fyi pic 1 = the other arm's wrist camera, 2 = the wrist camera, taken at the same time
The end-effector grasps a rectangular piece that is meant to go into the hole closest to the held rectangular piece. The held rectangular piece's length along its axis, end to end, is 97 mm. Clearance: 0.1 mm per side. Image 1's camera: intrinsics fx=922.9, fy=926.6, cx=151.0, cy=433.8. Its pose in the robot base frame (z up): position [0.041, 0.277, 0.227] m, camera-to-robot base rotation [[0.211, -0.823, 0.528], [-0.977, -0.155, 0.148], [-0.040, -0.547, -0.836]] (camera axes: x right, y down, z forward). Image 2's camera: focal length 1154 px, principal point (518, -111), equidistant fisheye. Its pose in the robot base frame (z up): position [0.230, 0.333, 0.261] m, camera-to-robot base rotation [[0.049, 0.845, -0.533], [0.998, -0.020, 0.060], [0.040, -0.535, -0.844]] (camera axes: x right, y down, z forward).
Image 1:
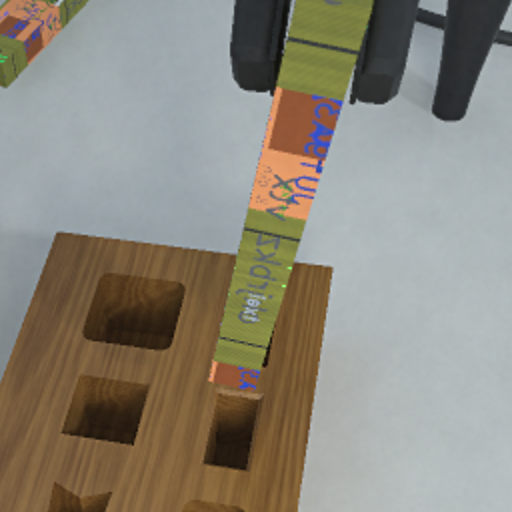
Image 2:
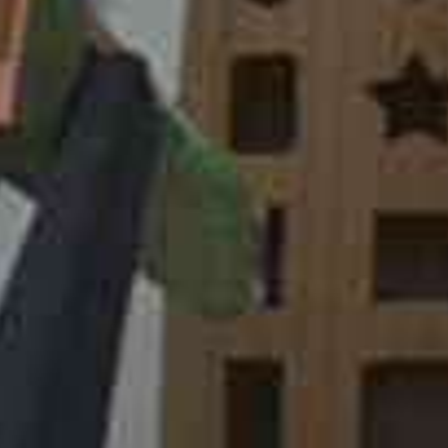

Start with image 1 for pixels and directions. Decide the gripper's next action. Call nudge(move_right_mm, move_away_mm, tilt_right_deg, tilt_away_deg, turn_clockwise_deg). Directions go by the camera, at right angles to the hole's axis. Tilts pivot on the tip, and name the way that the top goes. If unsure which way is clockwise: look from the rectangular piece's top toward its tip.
nudge(-0.5, -6.8, -7, 1, 0)
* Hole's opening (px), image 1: (231, 428)
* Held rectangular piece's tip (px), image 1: (238, 349)
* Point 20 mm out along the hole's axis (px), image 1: (234, 381)
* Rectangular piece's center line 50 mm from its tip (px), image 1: (280, 193)
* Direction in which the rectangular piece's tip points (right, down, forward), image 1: [-0.08, 0.52, 0.85]
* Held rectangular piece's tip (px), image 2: (235, 260)
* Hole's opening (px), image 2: (257, 256)
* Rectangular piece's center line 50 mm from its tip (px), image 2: (133, 173)
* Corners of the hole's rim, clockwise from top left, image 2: (232, 205), (284, 206), (282, 309), (229, 308)
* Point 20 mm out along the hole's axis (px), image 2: (239, 230)
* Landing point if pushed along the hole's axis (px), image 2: (257, 289)
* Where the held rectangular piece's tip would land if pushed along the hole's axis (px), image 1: (235, 406)

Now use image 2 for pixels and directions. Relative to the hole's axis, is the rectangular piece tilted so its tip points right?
Yes
